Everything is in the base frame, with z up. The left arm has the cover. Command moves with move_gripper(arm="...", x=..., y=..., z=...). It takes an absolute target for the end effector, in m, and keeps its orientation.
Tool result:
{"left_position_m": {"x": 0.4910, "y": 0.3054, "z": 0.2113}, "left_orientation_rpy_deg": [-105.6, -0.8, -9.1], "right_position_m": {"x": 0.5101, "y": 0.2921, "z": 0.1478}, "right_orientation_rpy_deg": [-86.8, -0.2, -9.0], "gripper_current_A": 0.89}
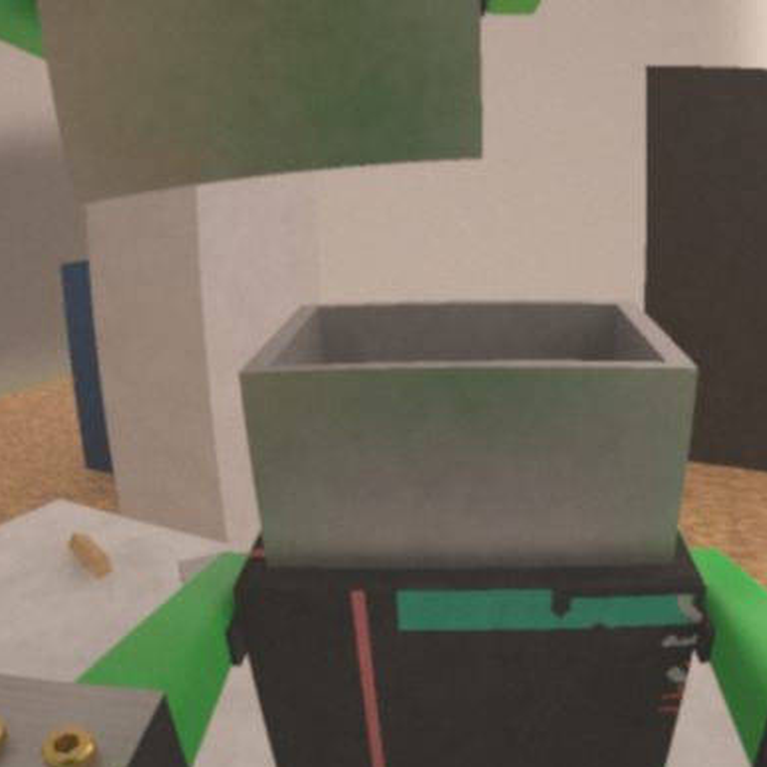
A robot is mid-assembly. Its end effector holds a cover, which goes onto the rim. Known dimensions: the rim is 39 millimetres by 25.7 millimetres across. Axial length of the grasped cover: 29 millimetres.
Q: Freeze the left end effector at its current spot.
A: move_gripper(arm="left", x=0.4910, y=0.3054, z=0.2113)
